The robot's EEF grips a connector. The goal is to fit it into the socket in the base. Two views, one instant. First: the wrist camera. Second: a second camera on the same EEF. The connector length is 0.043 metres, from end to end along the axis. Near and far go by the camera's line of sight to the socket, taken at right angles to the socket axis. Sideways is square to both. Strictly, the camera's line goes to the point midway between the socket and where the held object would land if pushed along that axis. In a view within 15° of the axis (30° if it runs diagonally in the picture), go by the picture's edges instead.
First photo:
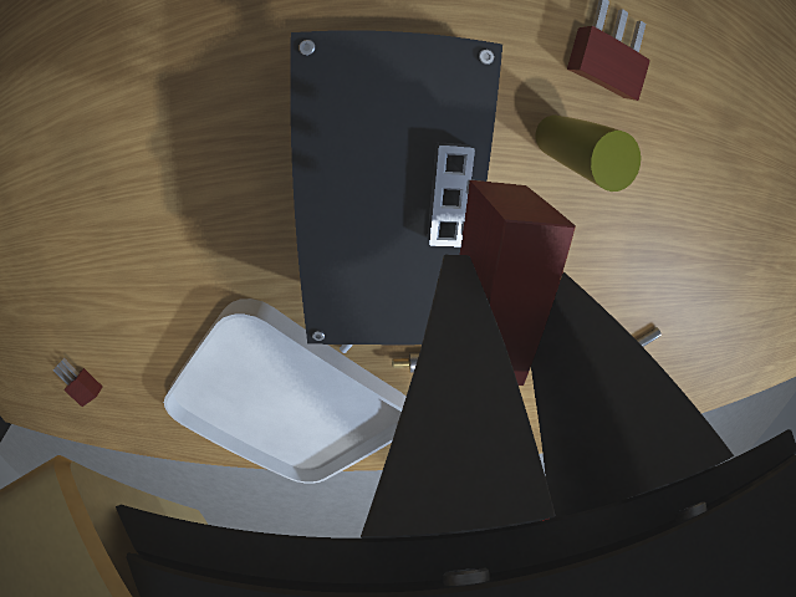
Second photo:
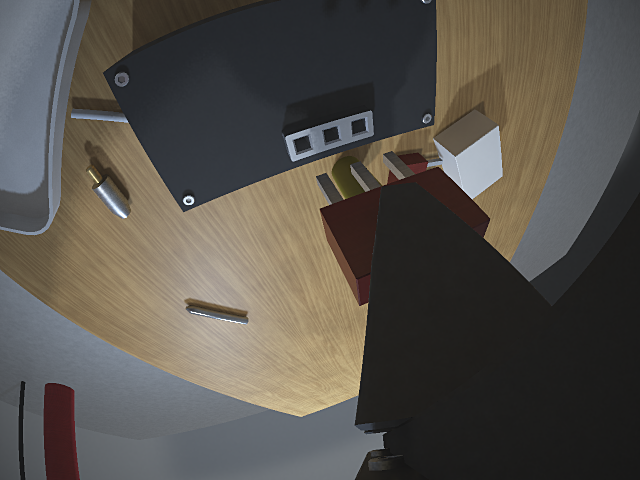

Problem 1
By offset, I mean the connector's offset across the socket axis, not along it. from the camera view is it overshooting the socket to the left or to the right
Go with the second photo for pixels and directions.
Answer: to the left

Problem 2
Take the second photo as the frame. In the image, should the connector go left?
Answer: No
